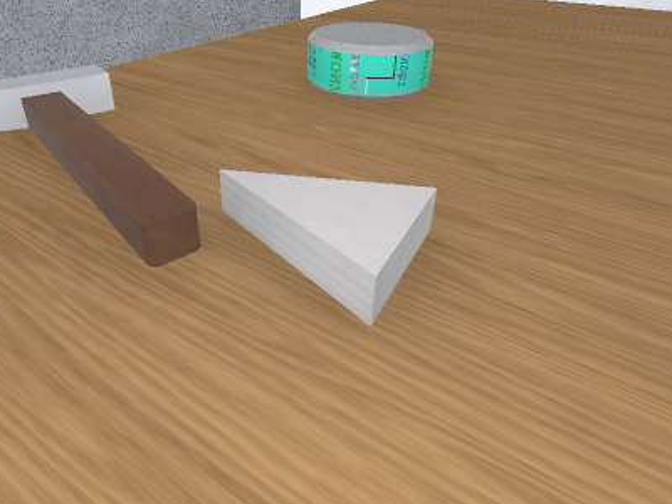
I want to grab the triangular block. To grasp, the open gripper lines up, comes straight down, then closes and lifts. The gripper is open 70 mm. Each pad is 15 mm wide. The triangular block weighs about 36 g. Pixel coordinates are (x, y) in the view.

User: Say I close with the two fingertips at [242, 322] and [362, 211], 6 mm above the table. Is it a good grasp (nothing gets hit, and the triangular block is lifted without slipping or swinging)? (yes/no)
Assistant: no
